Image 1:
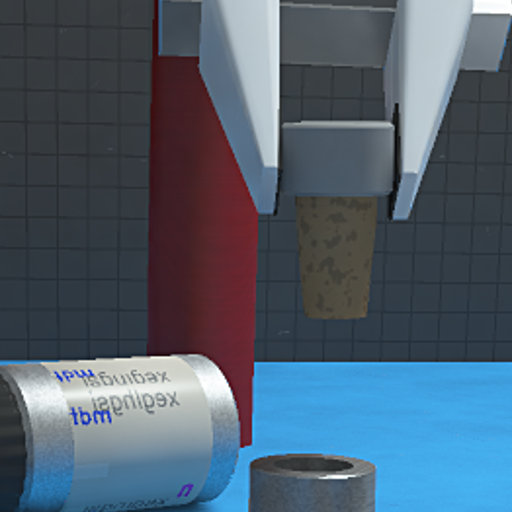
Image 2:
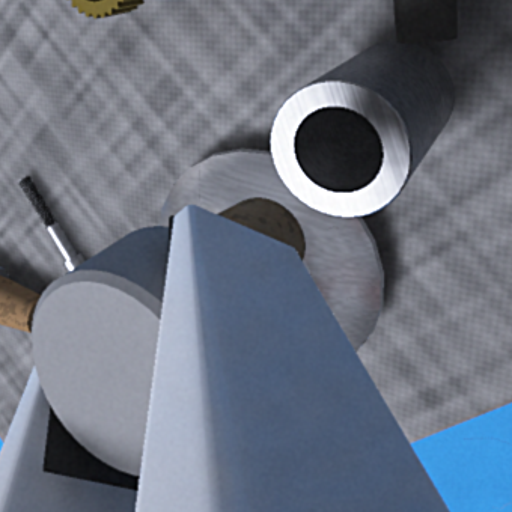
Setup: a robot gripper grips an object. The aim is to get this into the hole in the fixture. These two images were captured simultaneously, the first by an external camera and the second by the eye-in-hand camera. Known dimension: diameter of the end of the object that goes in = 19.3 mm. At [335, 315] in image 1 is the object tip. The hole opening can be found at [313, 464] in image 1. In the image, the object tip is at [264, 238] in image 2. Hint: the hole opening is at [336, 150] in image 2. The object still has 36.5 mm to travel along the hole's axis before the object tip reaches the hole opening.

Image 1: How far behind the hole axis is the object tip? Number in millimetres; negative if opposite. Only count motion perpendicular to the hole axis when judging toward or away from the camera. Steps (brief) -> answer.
Image 1: tip at [335, 315], hole at [313, 464]
Image 2: tip at [264, 238], hole at [336, 150]
Let g be the gap along the axis, d the offset away from image 1's camera, and s the offset to the right in image 1
s ≈ 4.2 mm
In image 1 it looks 36.5 mm out along the axis: 0.98 g + 0.18 d = 36.5
In image 2 it looks 2.5 mm across the axis (down is positive): 0.99 d - 0.17 s = 2.5
Solving: g = 36.6 mm, d = 3.2 mm
So: 3.2

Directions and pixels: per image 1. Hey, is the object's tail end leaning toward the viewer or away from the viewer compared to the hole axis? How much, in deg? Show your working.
If it were straight, the object would be seen about 84° from end-on
It's seen about 83° from end-on
Its tail end leans 84 - 83 = 1° toward the viewer, so its tip points away from the viewer
So: toward, 1°

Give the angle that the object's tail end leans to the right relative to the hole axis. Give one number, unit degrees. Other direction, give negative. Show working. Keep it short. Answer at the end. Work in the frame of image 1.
Tip at [335, 315]
30 mm back along its center line: [336, 189]
If it were straight, that would be at [339, 189]
The difference has a component of 3.2 px to the left
At about 4.2 px/mm, that's 3.2 / 4.2 = 0.8 mm
Its tail end leans asin(0.8 / 30) = 2° that way, so its tip points to the right
So: -2
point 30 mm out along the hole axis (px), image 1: [316, 343]
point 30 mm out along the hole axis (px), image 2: [284, 199]
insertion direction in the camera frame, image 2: [0.53, -0.26, 0.81]
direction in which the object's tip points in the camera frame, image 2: [0.53, -0.23, 0.82]
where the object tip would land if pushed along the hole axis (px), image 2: [330, 172]
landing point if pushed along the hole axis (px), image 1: [330, 462]

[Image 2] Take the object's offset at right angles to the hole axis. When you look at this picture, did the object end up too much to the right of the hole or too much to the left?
left

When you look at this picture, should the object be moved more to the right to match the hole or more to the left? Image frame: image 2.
right
